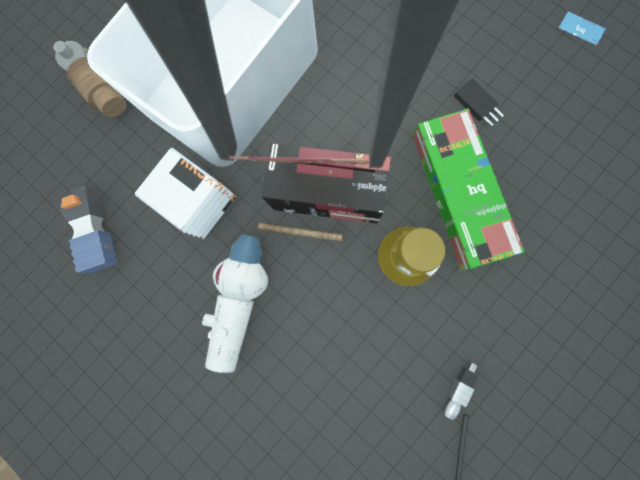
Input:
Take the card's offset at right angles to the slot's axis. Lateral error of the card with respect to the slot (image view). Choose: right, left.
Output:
Left
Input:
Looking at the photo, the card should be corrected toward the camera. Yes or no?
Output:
Yes
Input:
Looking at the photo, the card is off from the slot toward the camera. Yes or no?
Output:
No
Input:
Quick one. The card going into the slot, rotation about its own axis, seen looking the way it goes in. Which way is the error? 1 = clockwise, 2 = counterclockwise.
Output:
2
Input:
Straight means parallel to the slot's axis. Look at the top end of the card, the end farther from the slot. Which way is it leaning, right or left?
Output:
Left
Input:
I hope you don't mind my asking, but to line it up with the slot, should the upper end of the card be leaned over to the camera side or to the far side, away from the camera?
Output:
Far side
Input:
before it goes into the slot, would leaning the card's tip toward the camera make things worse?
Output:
no
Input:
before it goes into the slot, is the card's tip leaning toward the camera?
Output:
no
